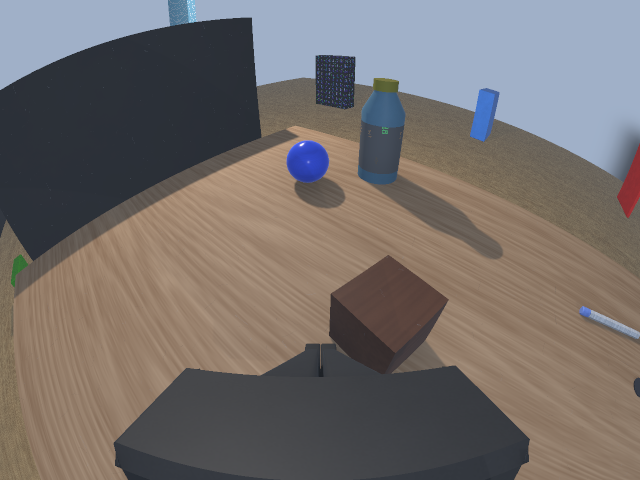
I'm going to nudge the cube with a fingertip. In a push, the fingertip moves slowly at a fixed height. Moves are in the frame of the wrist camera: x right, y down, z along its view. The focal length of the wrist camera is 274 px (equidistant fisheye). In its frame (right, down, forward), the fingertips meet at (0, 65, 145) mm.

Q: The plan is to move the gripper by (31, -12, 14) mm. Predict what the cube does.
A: It slides along with almost no turn.

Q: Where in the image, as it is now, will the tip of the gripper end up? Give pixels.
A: (372, 326)

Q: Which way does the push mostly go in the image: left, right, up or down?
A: right

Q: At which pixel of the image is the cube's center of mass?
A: (384, 320)

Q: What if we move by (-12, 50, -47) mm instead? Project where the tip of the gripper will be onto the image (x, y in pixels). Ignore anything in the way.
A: (296, 475)

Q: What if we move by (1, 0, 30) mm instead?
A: (322, 337)
